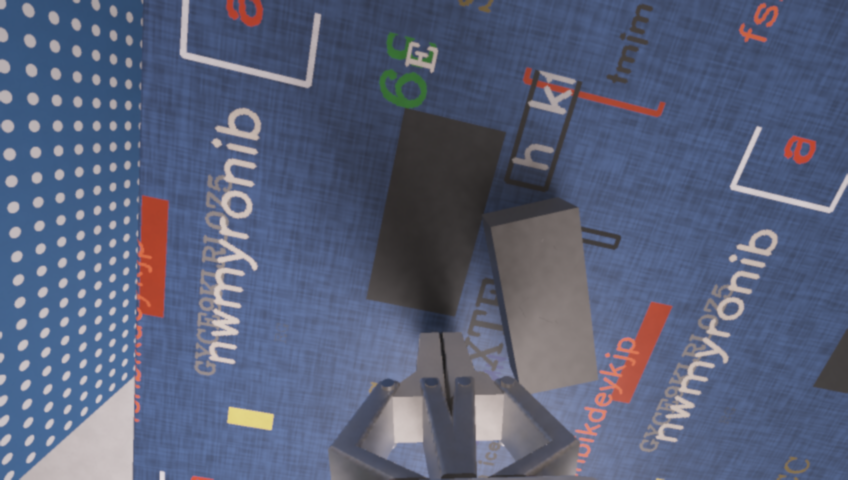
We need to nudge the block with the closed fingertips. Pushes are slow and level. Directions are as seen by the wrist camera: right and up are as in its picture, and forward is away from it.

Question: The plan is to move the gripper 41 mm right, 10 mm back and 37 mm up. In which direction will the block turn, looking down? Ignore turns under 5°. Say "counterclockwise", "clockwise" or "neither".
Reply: clockwise

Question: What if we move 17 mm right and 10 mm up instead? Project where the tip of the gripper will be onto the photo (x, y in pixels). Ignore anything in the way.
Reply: (479, 329)

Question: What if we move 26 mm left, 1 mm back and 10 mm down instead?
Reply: (382, 375)

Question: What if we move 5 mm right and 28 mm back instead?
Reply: (457, 373)
